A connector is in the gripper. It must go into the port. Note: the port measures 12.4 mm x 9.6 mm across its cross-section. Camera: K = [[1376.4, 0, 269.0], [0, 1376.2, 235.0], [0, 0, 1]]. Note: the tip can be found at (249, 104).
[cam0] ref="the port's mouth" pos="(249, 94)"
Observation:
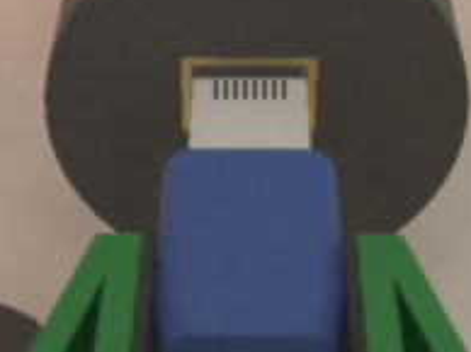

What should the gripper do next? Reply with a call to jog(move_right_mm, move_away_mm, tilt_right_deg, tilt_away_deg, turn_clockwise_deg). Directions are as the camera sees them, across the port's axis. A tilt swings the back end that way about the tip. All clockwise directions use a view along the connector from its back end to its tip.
jog(-0.1, 0.3, 0, 0, 0)

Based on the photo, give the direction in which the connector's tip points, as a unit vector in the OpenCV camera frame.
[-0.01, -0.64, 0.77]

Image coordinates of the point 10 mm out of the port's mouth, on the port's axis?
(248, 150)

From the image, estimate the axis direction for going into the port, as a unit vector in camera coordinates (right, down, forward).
[-0.01, -0.64, 0.77]

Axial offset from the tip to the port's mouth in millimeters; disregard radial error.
2.2 mm

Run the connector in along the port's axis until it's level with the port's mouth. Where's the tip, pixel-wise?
(249, 92)
